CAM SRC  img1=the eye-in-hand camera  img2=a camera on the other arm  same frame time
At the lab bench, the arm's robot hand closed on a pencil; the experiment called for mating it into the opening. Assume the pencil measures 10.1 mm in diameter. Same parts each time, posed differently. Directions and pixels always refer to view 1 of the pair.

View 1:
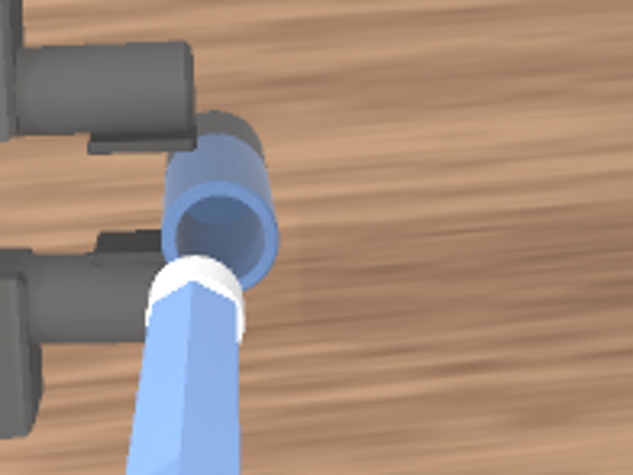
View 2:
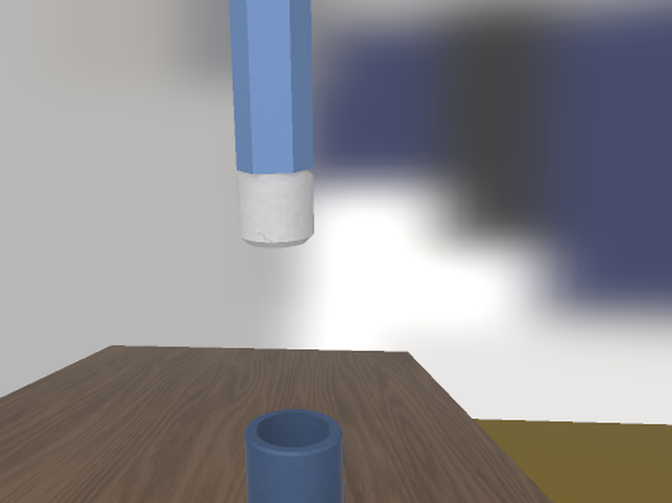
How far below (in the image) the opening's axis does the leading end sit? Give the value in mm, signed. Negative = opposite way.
-1
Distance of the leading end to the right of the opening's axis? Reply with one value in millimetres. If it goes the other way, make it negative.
-3

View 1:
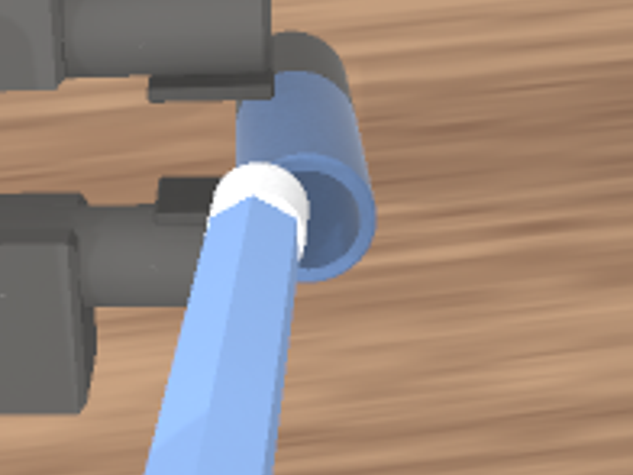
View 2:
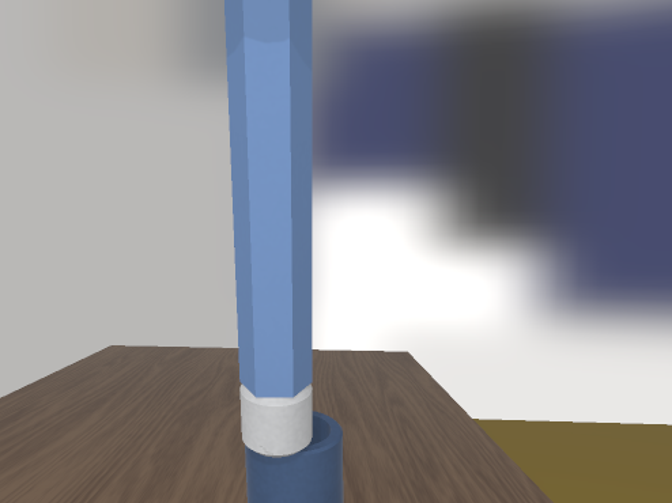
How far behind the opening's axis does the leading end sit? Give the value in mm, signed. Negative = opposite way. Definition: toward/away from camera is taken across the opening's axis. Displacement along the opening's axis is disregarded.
-2
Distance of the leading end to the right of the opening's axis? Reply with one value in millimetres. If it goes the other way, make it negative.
-5

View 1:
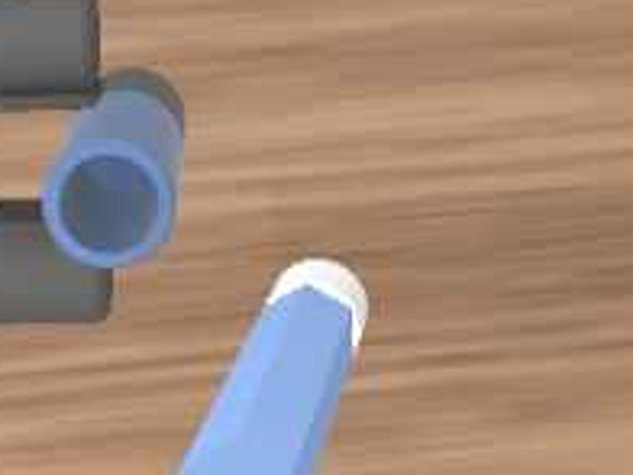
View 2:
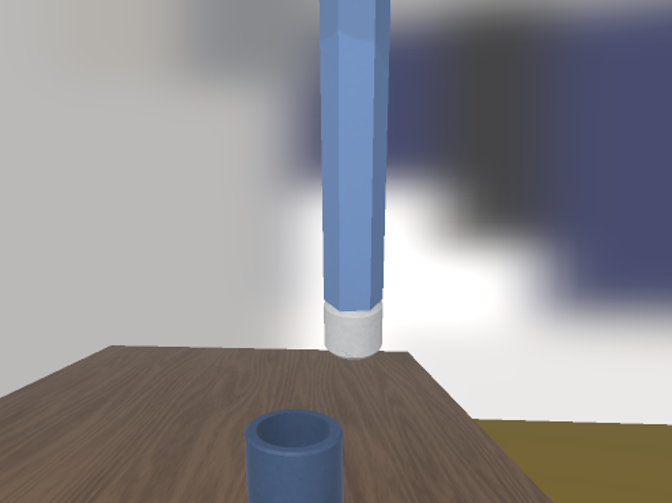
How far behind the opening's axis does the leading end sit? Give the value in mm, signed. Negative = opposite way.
9
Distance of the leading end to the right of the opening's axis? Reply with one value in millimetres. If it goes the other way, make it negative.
23
